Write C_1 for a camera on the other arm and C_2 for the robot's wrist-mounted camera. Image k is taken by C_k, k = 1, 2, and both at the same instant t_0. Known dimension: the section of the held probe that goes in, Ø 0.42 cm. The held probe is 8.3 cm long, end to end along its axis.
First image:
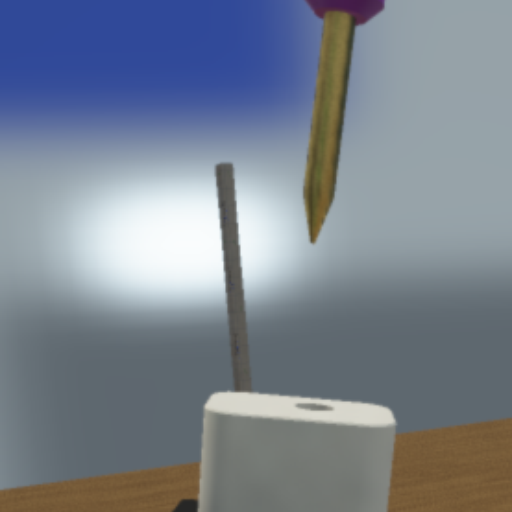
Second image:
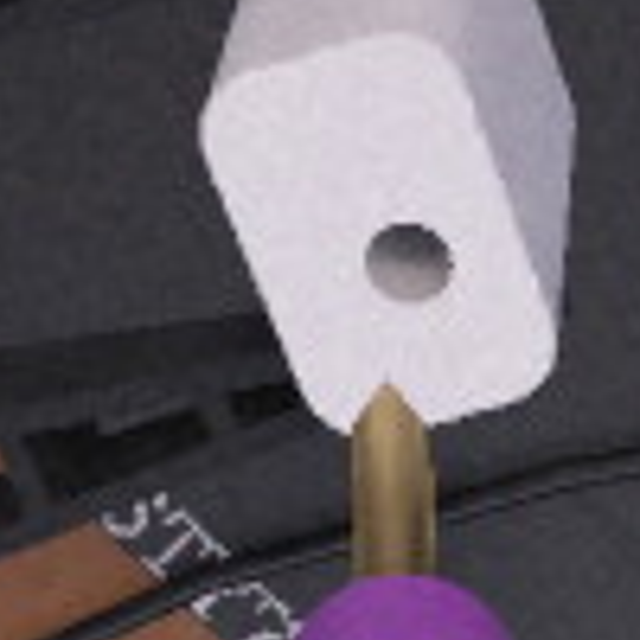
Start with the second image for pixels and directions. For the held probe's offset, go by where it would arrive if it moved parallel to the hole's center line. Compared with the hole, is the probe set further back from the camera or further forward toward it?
Further forward
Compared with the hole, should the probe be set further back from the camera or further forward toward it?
Further back
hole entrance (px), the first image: (314, 407)
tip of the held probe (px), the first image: (312, 243)
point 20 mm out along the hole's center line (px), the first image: (327, 260)
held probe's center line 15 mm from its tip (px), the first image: (326, 128)
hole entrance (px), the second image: (408, 263)
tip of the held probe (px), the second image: (386, 385)
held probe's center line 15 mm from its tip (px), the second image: (393, 512)
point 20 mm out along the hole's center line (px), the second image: (384, 407)
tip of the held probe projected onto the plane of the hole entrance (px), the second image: (413, 228)
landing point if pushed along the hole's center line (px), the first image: (299, 404)
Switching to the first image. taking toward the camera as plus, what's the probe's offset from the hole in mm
-1 mm
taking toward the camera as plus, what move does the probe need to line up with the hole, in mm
+1 mm
